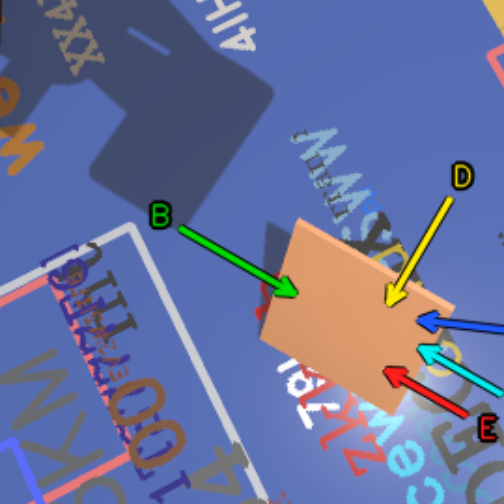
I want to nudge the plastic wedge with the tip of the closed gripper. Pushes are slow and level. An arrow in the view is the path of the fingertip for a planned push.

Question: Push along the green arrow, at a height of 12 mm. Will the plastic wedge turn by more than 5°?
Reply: No.
